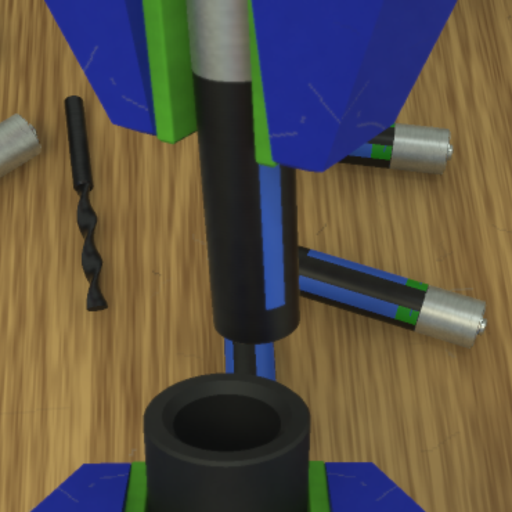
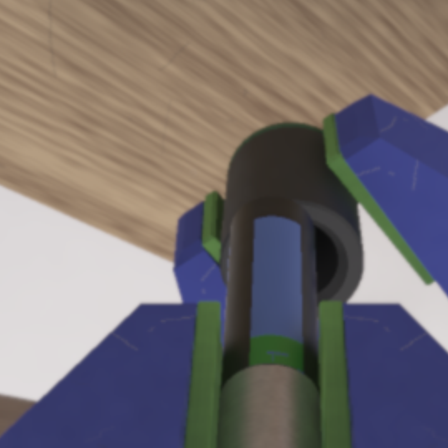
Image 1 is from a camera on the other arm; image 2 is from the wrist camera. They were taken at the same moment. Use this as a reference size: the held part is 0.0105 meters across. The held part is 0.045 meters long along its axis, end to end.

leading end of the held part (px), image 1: (256, 323)
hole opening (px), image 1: (227, 414)
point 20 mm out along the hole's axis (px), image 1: (225, 256)
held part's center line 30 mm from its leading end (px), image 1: (243, 78)
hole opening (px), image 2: (292, 265)
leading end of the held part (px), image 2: (272, 229)
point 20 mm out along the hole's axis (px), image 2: (293, 353)
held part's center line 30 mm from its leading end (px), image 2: (269, 393)
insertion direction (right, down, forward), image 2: [0.00, -0.46, 0.89]
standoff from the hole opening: 7.1 mm
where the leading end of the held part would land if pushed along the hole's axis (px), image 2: (272, 202)
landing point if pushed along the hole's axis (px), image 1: (256, 373)

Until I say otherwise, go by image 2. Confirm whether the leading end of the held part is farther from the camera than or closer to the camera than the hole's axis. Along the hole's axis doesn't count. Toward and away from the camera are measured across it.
closer

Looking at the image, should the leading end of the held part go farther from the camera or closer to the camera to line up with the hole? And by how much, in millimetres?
farther, 9.6 mm

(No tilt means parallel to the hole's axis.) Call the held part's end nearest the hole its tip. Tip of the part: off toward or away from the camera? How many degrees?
Toward, 5°

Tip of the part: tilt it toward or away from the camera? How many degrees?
Away, 5°

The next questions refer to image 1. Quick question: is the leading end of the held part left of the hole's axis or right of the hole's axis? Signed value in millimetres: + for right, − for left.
3.6

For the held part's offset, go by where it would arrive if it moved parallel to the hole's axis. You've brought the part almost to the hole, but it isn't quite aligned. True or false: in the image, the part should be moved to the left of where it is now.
True
